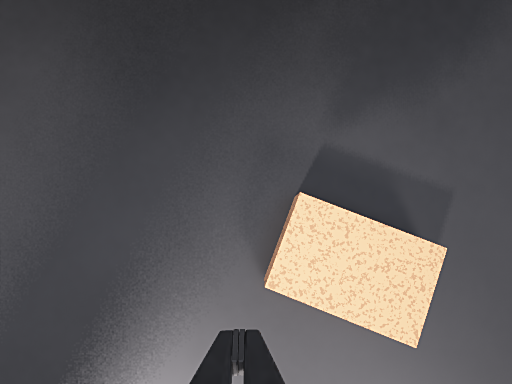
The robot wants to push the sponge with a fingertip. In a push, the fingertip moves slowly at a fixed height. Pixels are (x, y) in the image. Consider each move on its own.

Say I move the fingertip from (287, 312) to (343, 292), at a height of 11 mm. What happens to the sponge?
It slides, and turns counterclockwise by about 15° (seen from above).

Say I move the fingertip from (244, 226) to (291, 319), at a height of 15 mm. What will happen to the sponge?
It slides, and turns counterclockwise by about 35° (seen from above).

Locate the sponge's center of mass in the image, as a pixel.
(349, 264)

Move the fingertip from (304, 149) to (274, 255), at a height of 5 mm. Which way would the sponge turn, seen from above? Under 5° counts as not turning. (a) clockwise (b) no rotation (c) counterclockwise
c

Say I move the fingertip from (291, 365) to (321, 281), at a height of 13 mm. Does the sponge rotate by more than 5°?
Yes

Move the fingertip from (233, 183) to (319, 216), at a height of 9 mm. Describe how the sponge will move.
It slides, and turns clockwise by about 15° (seen from above).

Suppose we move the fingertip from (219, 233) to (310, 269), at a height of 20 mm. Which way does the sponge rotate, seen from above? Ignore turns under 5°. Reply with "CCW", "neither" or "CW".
CCW

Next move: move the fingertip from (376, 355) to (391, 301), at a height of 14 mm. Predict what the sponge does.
It slides, and turns counterclockwise by about 20° (seen from above).
